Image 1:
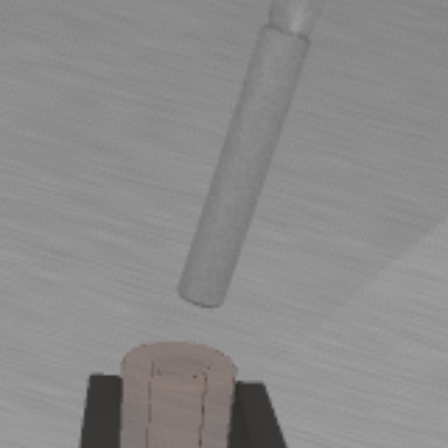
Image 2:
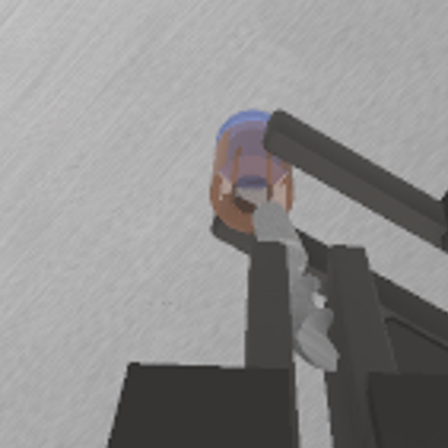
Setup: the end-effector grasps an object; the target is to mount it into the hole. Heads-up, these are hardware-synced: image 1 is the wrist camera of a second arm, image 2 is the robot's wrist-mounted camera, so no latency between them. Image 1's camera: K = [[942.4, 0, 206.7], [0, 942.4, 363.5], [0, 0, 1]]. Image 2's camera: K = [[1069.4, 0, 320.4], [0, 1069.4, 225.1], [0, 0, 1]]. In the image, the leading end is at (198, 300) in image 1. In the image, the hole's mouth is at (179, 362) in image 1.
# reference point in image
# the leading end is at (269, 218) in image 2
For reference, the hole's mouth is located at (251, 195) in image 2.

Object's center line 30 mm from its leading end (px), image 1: (269, 84)
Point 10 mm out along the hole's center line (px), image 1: (184, 297)
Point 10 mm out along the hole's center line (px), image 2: (251, 216)
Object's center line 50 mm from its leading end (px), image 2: (293, 281)
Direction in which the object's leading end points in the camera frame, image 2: [-0.11, -0.19, 0.98]
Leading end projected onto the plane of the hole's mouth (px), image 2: (269, 195)
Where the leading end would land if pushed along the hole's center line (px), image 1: (192, 371)
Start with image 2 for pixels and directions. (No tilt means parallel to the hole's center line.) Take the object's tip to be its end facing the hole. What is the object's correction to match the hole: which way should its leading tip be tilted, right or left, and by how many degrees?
Right, 4 degrees
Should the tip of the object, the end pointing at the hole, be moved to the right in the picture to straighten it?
Yes
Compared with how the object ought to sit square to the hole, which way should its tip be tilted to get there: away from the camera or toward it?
Toward it
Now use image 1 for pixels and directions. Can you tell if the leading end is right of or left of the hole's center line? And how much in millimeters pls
Right, 2.0 mm
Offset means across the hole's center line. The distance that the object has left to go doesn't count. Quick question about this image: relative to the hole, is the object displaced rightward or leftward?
It's displaced rightward.
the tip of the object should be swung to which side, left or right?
right
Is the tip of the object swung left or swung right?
It's swung left.
